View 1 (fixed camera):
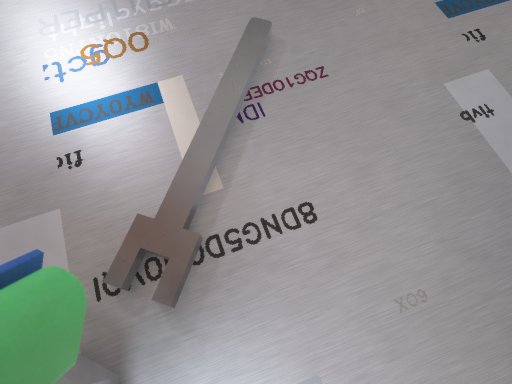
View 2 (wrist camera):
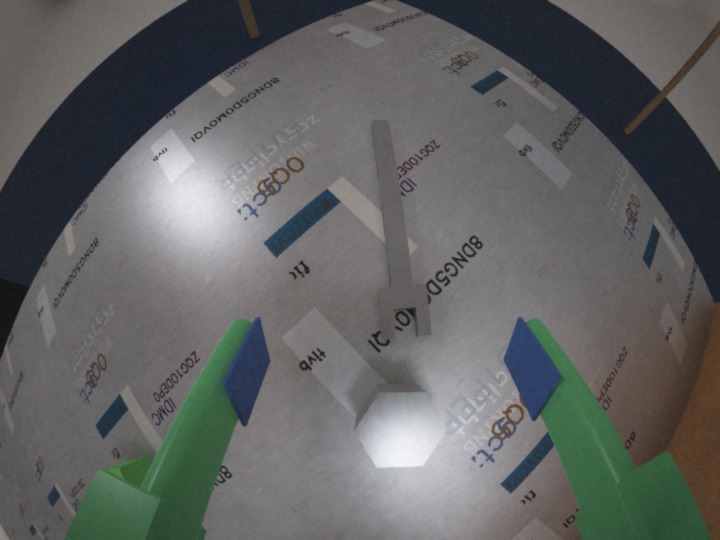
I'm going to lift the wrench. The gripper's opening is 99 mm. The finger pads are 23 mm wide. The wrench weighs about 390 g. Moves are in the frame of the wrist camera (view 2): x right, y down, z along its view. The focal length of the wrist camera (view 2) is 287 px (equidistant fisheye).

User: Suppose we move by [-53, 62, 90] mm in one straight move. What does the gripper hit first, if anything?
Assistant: The hexagonal steel block

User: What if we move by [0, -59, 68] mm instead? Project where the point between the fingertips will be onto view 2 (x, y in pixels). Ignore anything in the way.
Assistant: [379, 219]

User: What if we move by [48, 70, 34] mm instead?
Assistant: [463, 438]

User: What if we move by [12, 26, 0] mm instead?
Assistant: [420, 403]

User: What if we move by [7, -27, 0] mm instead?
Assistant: [412, 273]
